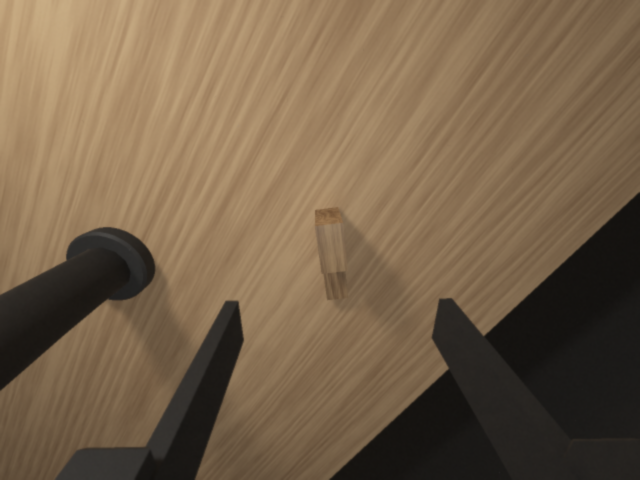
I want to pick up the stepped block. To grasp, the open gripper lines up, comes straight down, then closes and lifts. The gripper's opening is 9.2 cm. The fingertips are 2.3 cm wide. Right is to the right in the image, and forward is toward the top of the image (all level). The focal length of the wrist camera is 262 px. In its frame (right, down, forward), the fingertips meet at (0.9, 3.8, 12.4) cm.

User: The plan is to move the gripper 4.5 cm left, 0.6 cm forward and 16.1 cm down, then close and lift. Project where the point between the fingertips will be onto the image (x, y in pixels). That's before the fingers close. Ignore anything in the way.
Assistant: (283, 214)

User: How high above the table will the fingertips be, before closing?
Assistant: 3.0 cm

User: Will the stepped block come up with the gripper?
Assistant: No.
